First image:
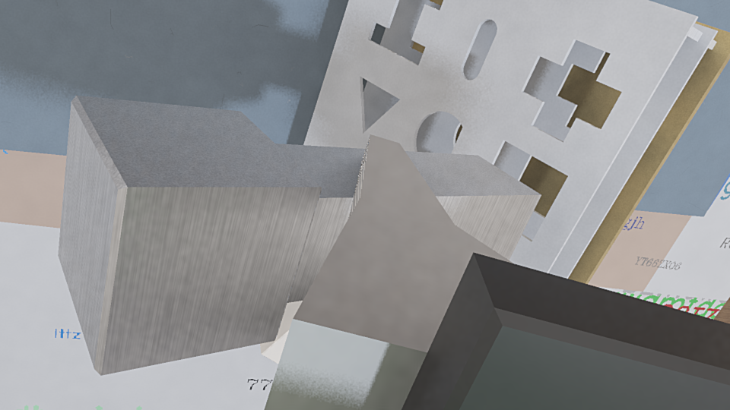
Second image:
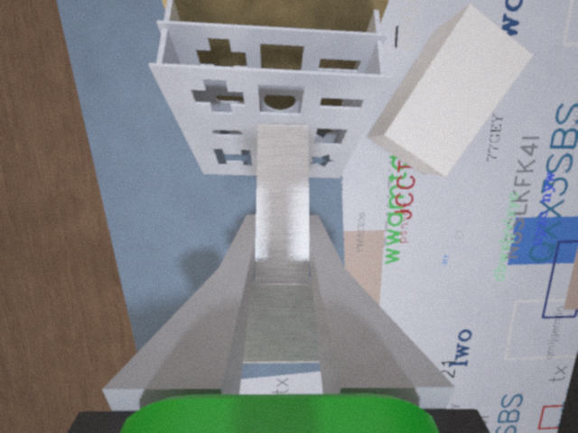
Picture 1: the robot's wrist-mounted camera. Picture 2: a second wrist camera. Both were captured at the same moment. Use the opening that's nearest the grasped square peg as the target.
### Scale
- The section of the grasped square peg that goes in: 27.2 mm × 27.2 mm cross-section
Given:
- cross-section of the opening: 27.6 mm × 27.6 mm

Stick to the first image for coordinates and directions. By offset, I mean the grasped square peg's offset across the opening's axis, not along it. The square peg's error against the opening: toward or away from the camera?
Toward

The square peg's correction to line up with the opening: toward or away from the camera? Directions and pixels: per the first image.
Away

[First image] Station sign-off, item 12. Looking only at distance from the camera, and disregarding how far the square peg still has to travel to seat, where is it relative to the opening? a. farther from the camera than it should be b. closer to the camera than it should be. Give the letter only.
b

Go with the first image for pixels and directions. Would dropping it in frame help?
No

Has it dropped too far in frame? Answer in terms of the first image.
Yes

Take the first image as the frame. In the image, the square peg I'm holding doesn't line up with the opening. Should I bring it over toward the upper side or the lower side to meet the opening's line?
upper

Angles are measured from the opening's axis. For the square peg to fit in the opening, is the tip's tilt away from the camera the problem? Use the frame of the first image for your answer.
No

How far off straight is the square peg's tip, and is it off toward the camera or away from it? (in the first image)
8°, toward the camera

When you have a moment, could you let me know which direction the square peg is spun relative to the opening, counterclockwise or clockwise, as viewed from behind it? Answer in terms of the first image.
Counterclockwise

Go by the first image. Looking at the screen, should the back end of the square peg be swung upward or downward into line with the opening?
downward

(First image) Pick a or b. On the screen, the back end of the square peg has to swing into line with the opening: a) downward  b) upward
a

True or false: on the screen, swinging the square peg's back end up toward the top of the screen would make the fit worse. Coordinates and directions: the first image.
True
